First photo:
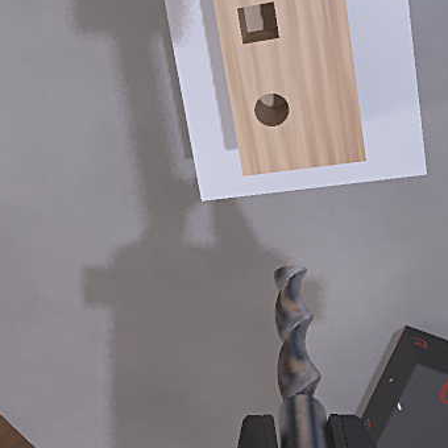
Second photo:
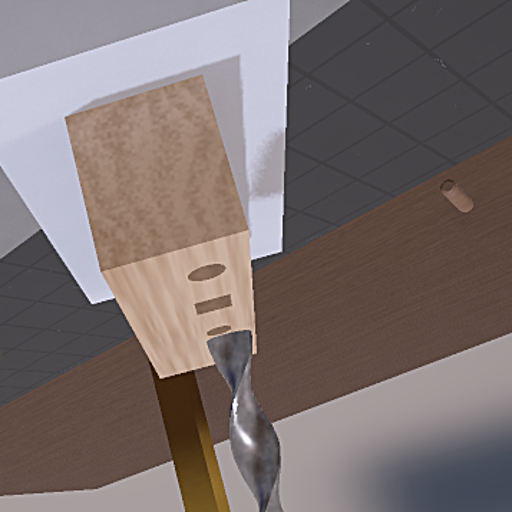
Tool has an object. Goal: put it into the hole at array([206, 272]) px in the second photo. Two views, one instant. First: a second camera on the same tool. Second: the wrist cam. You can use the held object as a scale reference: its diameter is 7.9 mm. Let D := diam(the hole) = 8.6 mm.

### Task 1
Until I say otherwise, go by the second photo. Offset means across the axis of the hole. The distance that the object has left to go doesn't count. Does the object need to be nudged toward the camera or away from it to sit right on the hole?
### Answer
Away from it
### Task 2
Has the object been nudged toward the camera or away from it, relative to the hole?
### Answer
Toward it
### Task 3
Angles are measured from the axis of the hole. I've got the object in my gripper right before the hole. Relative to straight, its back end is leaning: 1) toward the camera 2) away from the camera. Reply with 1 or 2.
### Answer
1
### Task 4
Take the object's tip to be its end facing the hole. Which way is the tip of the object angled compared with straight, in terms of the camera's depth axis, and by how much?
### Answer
Away from the camera, 4°
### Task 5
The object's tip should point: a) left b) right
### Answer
a
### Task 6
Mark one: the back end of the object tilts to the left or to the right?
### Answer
left
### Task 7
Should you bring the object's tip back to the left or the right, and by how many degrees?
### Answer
The left, 2°
